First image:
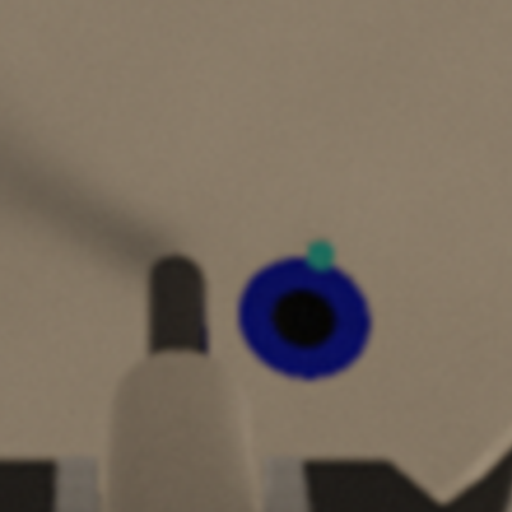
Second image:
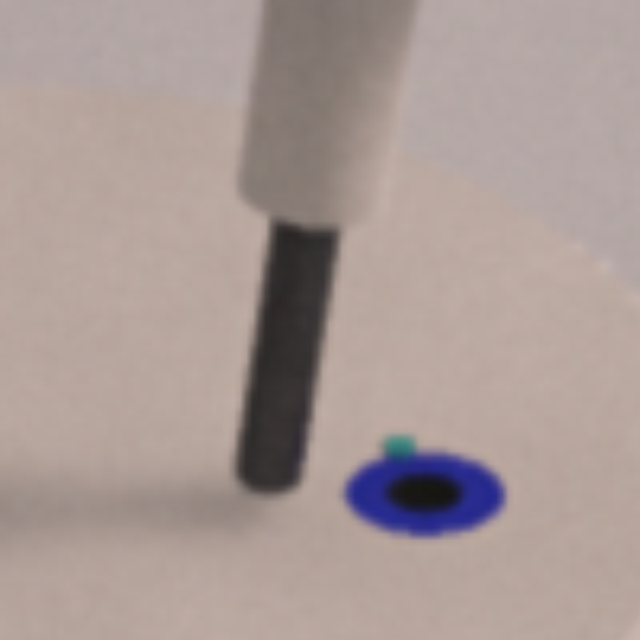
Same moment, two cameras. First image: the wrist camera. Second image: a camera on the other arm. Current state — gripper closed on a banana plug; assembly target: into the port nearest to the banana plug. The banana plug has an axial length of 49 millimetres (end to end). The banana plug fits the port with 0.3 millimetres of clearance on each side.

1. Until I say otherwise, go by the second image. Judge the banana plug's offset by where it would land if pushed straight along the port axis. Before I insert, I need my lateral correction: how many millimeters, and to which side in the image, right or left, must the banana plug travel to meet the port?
9.0 mm, right

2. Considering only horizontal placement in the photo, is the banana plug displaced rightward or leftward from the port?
It's displaced leftward.

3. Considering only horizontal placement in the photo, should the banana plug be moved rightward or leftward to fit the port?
It should be moved rightward.

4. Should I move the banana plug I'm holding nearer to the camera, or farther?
I should move it farther.

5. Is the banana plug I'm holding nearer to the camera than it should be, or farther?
It's nearer than it should be.

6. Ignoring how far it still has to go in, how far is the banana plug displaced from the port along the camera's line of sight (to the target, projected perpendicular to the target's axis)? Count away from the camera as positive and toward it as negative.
-1.5 mm

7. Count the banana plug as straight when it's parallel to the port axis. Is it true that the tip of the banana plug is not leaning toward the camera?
No

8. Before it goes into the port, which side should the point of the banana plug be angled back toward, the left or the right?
It should be angled back toward the right.

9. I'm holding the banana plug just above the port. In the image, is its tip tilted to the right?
No

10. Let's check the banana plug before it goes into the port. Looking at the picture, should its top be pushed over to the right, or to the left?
Left
